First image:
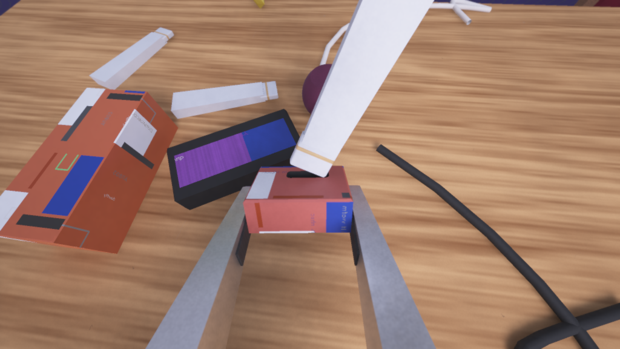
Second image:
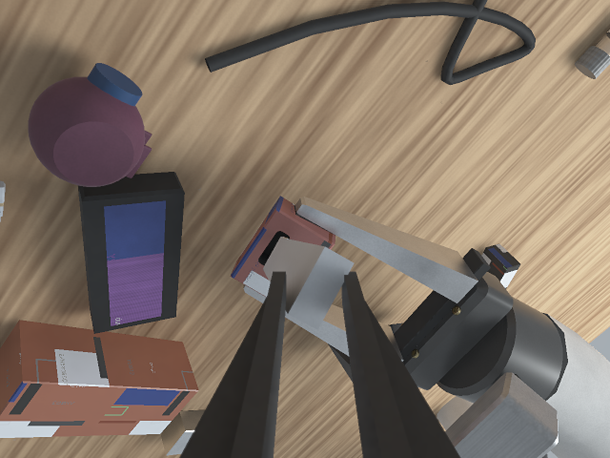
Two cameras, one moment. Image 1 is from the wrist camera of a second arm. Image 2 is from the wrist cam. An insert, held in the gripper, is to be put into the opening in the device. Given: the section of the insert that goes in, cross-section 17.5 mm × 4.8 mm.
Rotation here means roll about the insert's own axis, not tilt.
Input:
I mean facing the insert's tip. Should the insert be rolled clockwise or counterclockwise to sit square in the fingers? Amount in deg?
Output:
30° clockwise
